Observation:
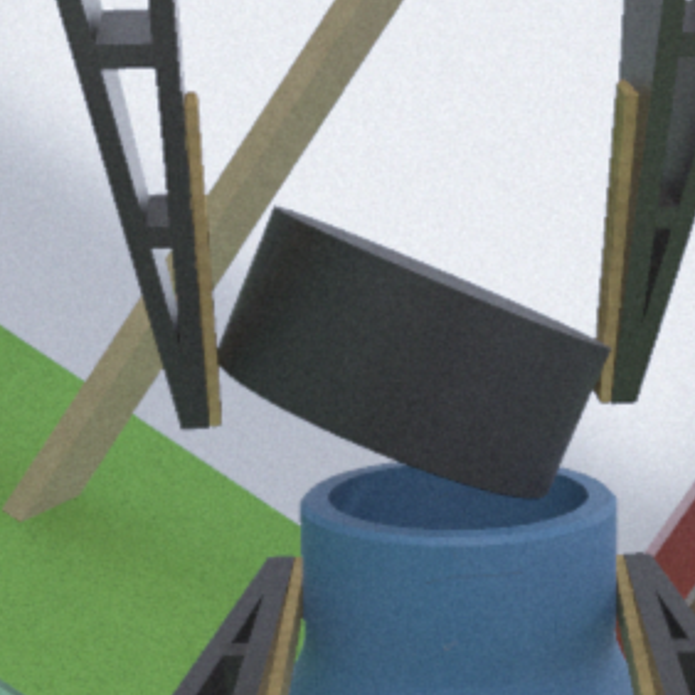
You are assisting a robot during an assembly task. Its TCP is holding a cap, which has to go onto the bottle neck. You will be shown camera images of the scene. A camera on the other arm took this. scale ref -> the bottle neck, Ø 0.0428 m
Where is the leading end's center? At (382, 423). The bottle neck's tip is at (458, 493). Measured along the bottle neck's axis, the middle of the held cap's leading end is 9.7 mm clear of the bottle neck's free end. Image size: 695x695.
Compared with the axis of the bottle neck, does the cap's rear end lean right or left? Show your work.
Leading end at (382, 423)
20 mm back along its center line: (440, 284)
If it were straight, that would be at (378, 273)
The difference has a component of 61.2 px right
At about 7.65 px/mm, that's 61.2 / 7.65 = 8.0 mm
Its rear end leans asin(8.0 / 20) = 24° that way, so its leading end points left
Answer: Right
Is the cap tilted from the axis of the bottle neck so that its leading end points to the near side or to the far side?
Near side
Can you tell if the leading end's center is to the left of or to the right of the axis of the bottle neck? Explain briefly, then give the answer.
Leading end at (382, 423), bottle neck at (458, 493)
Gap along the axis ≈ 9.7 mm
Pushed straight on, it lands at (384, 493)
Its miss has a component of 74.1 px left
Scale that way ≈ 7.41 px/mm
Offset = 74.1 / 7.41 = 10.0 mm
Answer: Left
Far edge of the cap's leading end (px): (382, 398)
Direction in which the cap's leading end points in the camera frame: [-0.39, 0.91, 0.15]
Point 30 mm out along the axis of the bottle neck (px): (455, 270)
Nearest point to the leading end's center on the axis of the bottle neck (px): (457, 423)
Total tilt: 24°
